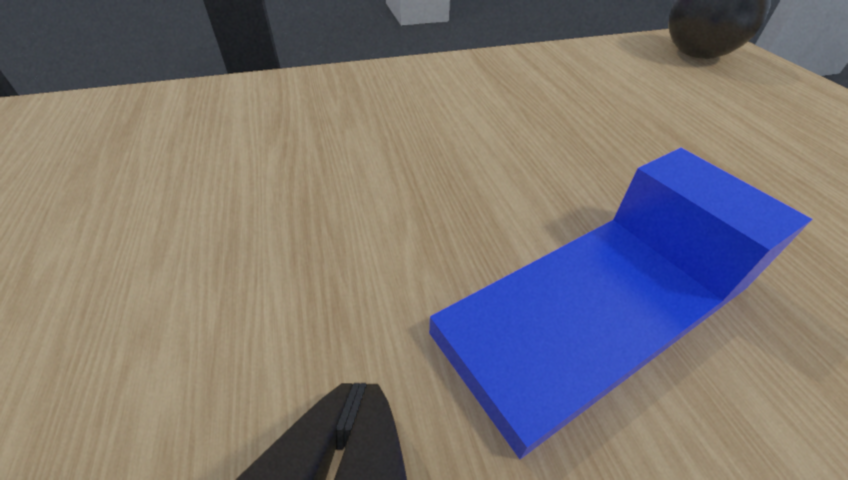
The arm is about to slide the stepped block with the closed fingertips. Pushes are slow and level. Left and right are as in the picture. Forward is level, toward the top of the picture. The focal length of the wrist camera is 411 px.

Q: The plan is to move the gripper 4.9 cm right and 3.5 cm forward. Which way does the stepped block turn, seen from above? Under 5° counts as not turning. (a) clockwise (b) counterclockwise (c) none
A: a

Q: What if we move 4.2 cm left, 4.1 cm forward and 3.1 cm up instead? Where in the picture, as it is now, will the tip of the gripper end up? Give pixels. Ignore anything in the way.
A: (225, 216)

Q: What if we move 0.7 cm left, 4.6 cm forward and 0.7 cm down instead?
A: (356, 281)
